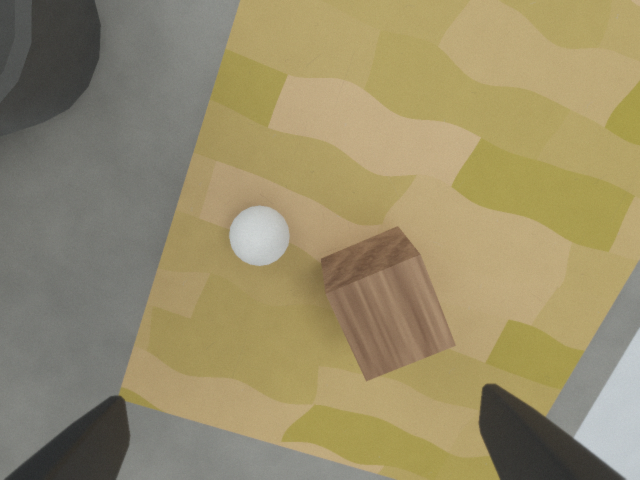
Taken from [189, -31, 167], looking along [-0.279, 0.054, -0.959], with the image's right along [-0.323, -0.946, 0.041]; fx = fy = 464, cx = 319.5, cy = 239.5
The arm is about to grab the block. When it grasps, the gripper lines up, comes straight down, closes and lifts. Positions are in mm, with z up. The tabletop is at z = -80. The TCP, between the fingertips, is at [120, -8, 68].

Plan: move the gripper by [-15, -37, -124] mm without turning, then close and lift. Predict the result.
It's held firmly, and lifts cleanly.

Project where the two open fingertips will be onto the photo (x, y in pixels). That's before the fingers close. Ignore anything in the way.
[295, 260] and [465, 256]

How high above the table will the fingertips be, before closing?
24 mm

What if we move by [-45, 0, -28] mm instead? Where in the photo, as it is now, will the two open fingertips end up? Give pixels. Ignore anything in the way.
[218, 472] and [479, 462]

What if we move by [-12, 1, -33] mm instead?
[179, 382] and [448, 374]

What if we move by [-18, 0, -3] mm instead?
[162, 465] and [491, 452]

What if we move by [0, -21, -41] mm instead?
[232, 316] and [495, 309]

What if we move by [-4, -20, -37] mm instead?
[231, 333] and [499, 325]
